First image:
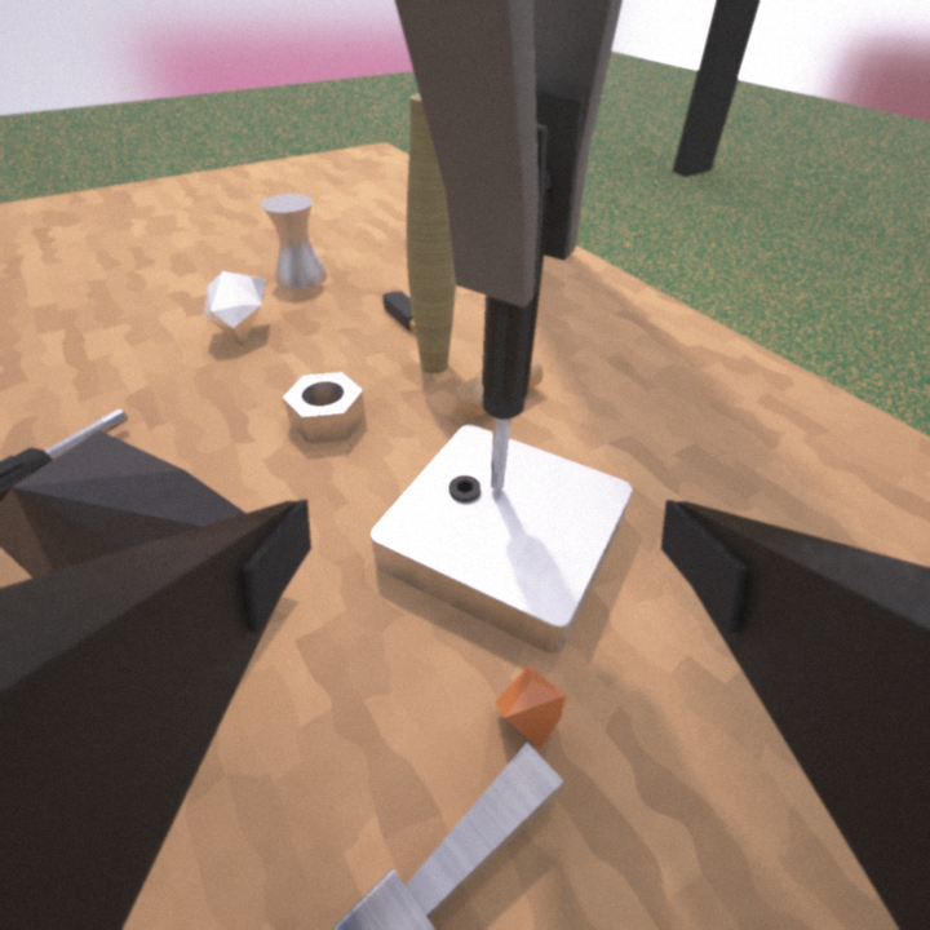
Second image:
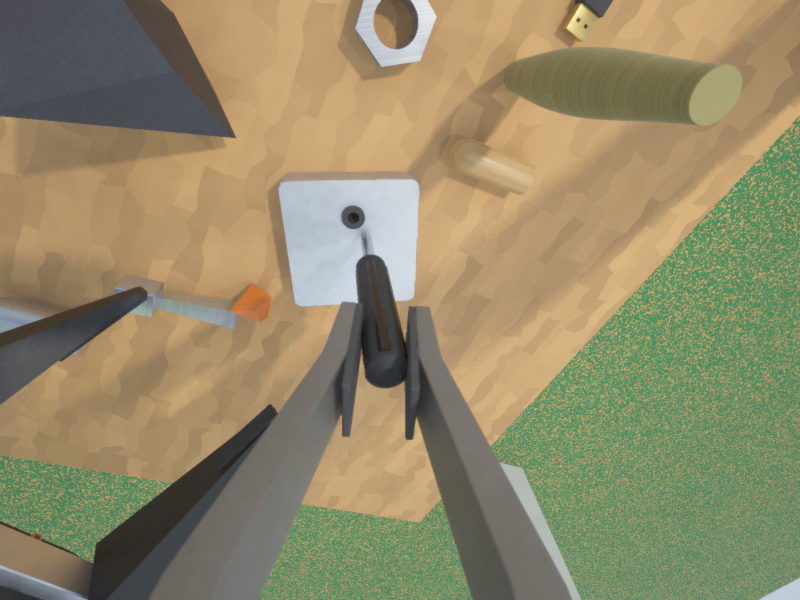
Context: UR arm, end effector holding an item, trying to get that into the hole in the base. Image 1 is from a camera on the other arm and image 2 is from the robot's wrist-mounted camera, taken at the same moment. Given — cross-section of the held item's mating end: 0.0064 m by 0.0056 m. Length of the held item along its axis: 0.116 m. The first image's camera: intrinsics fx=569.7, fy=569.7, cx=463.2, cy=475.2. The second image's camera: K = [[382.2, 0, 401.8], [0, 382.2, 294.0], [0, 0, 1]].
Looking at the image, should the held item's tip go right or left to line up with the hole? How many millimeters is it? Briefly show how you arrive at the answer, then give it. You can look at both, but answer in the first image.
Tip at (496, 485), hole at (464, 486)
Gap along the axis ≈ 0.2 mm
Pushed straight in, it lands at (496, 485)
Its miss has a component of 32.0 px right
Scale that way ≈ 2.54 px/mm
Offset = 32.0 / 2.54 = 12.6 mm
So: 12.6 mm left
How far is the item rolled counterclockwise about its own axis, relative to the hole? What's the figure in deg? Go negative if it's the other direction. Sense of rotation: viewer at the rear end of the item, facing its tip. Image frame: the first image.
-3
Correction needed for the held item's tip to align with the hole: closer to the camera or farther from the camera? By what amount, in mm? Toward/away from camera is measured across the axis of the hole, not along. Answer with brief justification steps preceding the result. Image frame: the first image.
The first image: tip at (496, 485), hole at (464, 486)
The second image: tip at (365, 236), hole at (353, 218)
Let g be the gap along the axis, d the offset away from the first image's camera, and s the offset to the right in the first image
s ≈ 12.6 mm
In the first image it looks 0.7 mm out along the axis: 0.7 g + 0.72 d - 0.03 s = 0.7
In the second image it looks 6.0 mm across the axis (right is positive): 0.92 d + 0.39 s = 6.0
Solving: g = 0.3 mm, d = 1.2 mm
So: 1.2 mm closer
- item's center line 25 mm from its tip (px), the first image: (500, 437)
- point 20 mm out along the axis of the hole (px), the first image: (465, 448)
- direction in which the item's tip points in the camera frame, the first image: [-0.01, 0.71, 0.70]
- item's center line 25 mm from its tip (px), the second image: (368, 254)
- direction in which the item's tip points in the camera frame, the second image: [-0.14, -0.52, 0.84]
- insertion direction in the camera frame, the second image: [-0.14, -0.52, 0.84]
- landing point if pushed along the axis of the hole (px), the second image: (365, 235)
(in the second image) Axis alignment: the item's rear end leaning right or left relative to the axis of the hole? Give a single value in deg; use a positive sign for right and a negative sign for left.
0
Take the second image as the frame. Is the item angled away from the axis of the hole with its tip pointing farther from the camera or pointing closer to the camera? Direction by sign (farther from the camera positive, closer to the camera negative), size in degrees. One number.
0
